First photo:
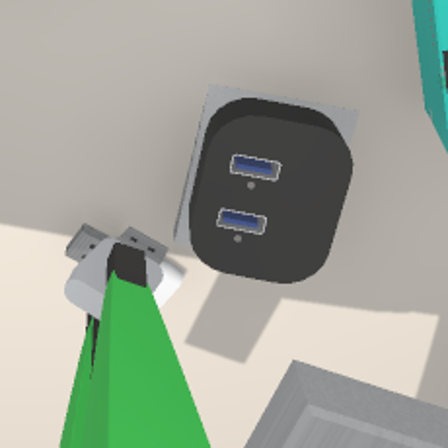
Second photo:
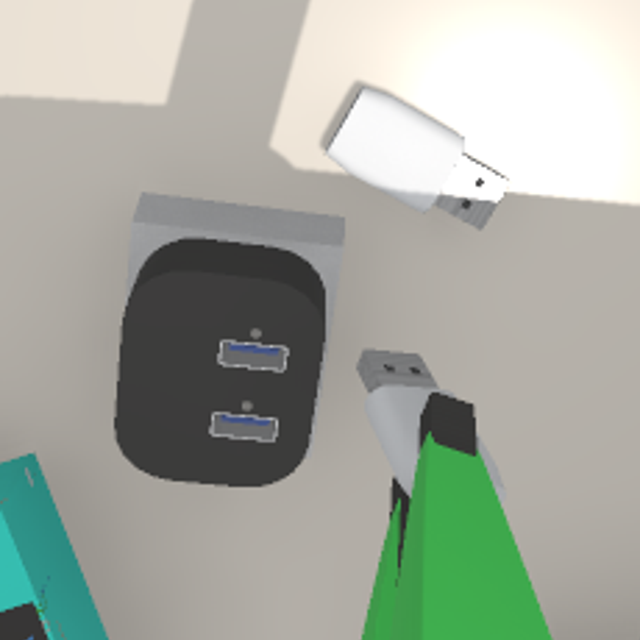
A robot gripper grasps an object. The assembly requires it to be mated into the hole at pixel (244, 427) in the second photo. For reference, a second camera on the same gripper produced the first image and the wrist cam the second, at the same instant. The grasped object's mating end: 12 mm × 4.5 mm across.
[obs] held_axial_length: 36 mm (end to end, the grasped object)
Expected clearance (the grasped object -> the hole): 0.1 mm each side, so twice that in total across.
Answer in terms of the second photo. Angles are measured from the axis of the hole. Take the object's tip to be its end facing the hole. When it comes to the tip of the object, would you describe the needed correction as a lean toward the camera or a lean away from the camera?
Away

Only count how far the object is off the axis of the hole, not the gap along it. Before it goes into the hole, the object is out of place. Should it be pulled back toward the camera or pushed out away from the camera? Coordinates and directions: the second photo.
Pushed out

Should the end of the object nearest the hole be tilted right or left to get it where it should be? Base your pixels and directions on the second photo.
right

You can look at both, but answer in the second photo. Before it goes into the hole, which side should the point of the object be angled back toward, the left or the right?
It should be angled back toward the right.

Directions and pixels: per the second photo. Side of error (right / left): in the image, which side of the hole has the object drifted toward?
Right

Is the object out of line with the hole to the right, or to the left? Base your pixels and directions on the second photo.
right

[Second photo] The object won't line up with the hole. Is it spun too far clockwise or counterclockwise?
It's spun 11° too far clockwise.

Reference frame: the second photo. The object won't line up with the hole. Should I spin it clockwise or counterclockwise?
Spin it 11° counterclockwise.
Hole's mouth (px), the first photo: [255, 167]
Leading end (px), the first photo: [146, 243]
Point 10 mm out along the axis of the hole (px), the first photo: [259, 184]
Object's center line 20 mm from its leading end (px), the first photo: [120, 274]
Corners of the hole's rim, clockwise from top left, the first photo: [234, 155], [280, 163], [275, 179], [230, 171]
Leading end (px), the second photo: [387, 360]
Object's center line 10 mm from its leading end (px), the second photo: [406, 394]
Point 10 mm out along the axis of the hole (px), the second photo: [239, 458]
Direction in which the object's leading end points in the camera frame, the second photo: [-0.34, -0.44, 0.83]
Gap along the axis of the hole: 8.4 mm
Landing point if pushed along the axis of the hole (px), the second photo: [386, 337]
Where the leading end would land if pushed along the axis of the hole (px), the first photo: [147, 227]

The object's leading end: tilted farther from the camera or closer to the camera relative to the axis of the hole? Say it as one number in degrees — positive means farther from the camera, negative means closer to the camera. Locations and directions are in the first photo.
9

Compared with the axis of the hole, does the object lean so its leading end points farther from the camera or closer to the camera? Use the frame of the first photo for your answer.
Farther

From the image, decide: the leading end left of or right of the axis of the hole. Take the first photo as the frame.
Left
